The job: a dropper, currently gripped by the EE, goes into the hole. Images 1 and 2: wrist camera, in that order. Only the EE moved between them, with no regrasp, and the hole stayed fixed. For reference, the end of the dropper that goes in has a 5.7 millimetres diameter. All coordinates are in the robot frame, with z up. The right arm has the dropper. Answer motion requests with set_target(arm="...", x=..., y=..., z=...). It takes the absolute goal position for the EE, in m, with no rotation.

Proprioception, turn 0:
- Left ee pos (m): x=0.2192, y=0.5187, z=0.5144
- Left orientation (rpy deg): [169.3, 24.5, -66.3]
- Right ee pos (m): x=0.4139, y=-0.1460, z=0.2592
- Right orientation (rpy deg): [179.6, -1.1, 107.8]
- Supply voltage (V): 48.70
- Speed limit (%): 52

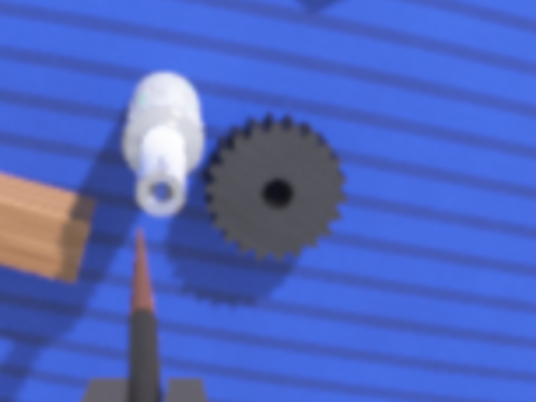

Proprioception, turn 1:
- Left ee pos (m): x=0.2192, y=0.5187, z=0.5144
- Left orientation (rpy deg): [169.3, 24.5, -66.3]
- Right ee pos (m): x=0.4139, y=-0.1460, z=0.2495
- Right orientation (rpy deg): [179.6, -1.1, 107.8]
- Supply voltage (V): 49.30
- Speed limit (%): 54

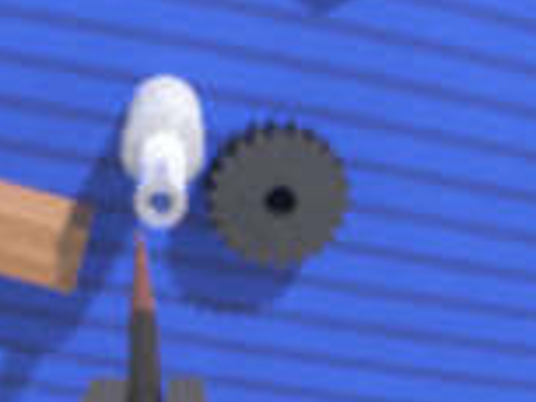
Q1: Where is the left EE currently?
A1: x=0.2192, y=0.5187, z=0.5144

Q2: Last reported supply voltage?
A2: 49.30 V

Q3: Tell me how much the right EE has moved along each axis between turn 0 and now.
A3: x=0.0000, y=0.0000, z=-0.0097
